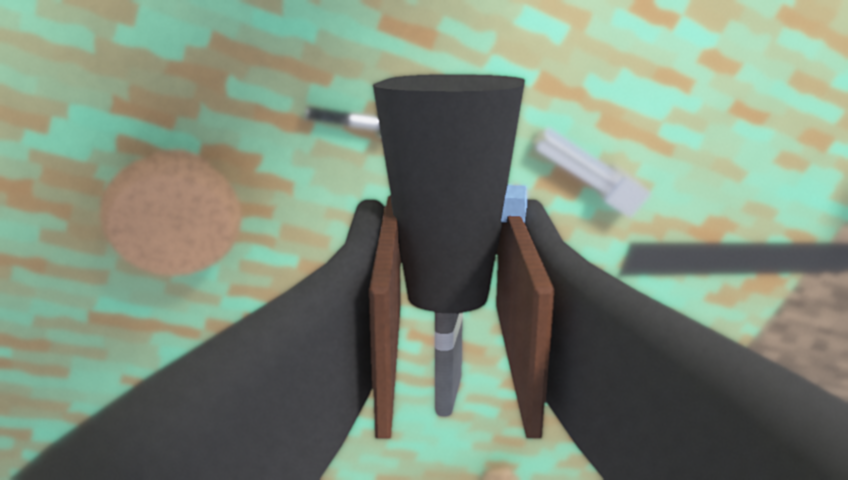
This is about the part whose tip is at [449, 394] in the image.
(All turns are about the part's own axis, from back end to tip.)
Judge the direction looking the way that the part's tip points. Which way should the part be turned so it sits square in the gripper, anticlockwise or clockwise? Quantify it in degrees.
Anticlockwise, 11 degrees
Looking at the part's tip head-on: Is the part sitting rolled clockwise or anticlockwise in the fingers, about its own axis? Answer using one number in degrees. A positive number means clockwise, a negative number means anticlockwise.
-11
